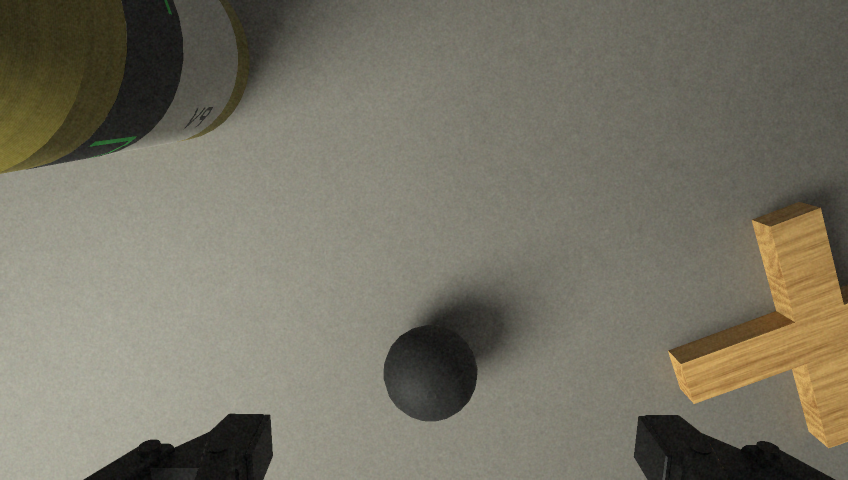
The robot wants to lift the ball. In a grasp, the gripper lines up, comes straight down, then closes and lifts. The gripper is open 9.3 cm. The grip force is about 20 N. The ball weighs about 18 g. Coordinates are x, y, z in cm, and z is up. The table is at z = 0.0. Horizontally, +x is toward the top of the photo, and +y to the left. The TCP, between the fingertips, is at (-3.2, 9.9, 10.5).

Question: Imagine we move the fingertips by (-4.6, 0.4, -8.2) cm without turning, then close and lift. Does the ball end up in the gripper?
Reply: No
